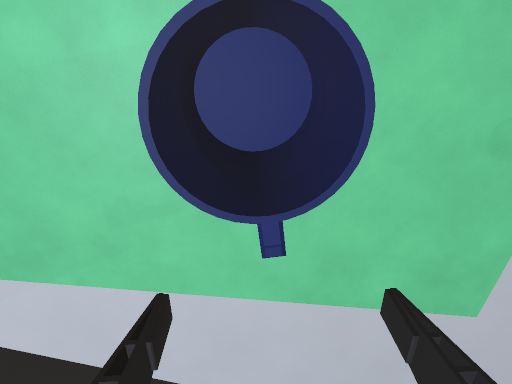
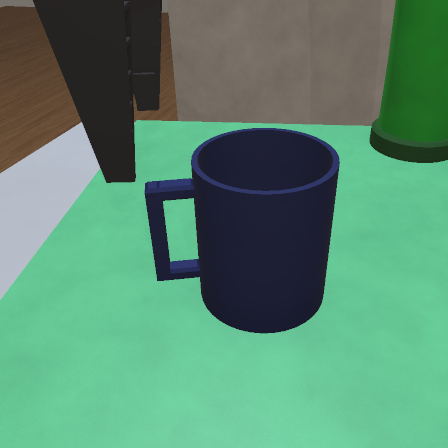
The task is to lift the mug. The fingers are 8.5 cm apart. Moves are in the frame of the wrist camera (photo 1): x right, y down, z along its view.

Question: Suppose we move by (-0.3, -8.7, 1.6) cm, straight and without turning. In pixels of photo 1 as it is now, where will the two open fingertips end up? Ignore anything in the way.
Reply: (173, 101) and (359, 99)

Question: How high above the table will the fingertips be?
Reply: 6.5 cm

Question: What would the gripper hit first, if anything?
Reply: The mug

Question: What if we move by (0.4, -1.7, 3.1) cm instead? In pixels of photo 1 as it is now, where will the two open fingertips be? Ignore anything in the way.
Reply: (196, 248) and (363, 245)

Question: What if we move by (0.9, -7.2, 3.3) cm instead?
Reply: (207, 140) and (372, 138)

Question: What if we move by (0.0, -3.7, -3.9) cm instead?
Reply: (129, 222) and (442, 216)

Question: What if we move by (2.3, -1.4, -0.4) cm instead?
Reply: (227, 274) and (445, 269)

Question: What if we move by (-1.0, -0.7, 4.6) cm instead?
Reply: (176, 262) and (329, 259)

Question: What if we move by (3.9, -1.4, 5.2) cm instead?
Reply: (265, 246) and (411, 243)

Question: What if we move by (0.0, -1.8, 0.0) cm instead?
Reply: (171, 260) and (381, 255)
